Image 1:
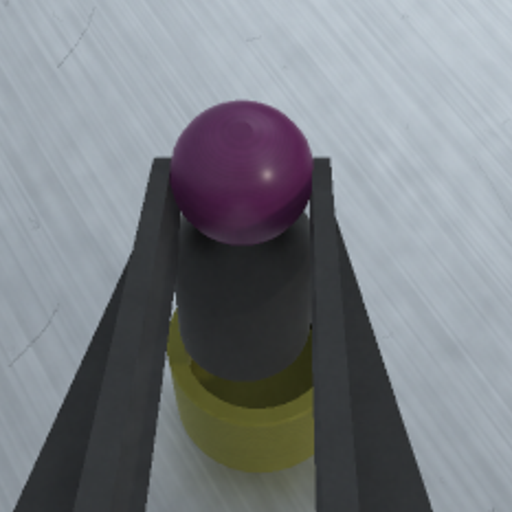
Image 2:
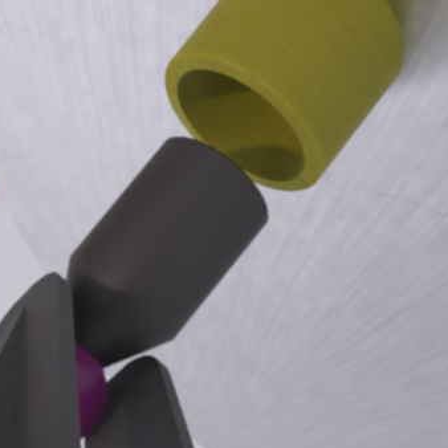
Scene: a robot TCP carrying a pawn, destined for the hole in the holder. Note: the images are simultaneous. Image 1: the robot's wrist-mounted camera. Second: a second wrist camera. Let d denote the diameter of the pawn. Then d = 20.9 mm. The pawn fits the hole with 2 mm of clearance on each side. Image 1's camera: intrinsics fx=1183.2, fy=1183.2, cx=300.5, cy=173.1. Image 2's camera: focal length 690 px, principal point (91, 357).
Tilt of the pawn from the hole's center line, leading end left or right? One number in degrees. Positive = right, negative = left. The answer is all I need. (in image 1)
-1
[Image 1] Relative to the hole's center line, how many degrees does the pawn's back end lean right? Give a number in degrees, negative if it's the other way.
+1
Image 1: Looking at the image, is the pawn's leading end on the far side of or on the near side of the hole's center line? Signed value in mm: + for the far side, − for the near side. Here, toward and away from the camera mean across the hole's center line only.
-1.7
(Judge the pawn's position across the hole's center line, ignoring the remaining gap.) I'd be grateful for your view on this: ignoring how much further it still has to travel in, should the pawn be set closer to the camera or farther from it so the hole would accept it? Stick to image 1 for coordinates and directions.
farther
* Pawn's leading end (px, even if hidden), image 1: (244, 322)
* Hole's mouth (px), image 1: (258, 338)
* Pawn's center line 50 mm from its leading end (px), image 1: (241, 140)
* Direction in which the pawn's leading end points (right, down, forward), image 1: [-0.03, 0.56, 0.83]
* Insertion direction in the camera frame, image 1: [-0.01, 0.56, 0.83]
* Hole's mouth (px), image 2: (238, 128)
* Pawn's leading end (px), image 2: (216, 182)
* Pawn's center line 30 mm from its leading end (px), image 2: (98, 326)
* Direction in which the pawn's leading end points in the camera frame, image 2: [0.63, -0.77, 0.08]
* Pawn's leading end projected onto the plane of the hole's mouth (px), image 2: (252, 135)
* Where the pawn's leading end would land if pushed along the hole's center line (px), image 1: (246, 348)
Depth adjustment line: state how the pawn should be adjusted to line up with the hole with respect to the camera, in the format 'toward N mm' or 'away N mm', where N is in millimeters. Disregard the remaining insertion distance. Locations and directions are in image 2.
away 1.1 mm
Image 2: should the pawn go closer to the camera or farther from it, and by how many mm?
farther from the camera, 1.1 mm
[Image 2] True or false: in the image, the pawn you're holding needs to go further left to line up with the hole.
True
